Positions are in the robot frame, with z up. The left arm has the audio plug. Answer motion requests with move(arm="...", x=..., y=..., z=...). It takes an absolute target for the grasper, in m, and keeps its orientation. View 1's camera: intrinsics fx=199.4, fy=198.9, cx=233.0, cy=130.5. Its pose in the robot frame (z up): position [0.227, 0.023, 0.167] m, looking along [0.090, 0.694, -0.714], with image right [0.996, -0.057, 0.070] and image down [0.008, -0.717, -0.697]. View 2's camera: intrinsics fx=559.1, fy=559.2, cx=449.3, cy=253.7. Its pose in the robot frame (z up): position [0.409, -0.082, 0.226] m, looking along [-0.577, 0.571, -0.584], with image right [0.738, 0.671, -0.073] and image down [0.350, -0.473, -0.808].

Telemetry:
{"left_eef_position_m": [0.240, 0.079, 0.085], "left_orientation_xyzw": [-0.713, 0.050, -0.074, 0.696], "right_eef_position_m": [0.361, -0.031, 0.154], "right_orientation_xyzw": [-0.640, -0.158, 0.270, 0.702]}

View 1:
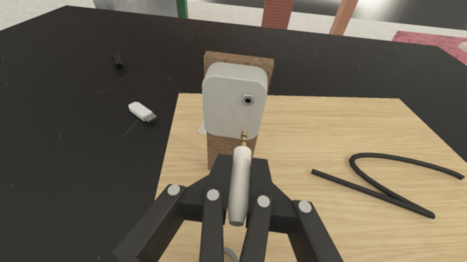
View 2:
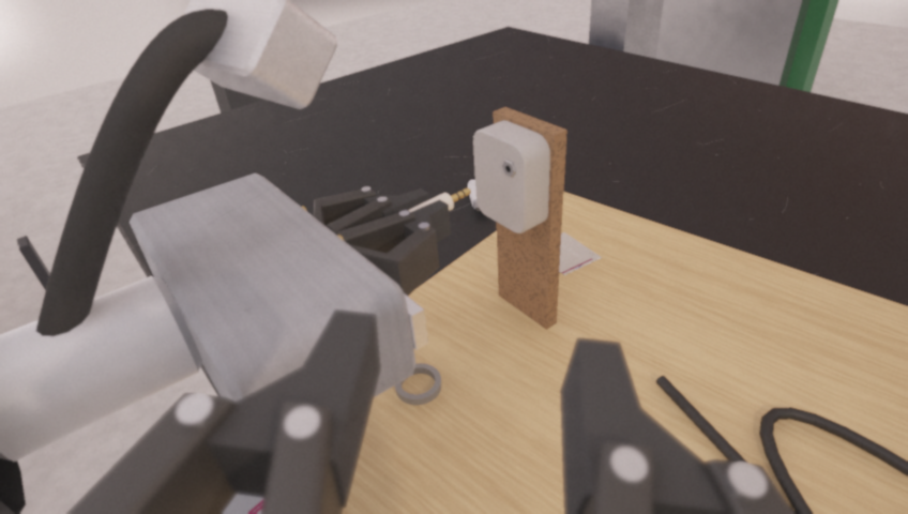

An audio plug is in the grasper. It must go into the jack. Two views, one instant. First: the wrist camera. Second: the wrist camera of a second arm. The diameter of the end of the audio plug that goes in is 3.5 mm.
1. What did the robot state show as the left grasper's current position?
[0.240, 0.079, 0.085]
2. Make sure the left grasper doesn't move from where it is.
move(arm="left", x=0.240, y=0.079, z=0.085)
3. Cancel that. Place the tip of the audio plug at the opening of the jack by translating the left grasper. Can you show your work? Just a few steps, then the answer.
Now at [0.240, 0.079, 0.085]
Move by [0.005, 0.026, 0.002]
x: 0.240 + 0.005 = 0.245
y: 0.079 + 0.026 = 0.105
z: 0.085 + 0.002 = 0.087
Answer: move(arm="left", x=0.245, y=0.105, z=0.087)
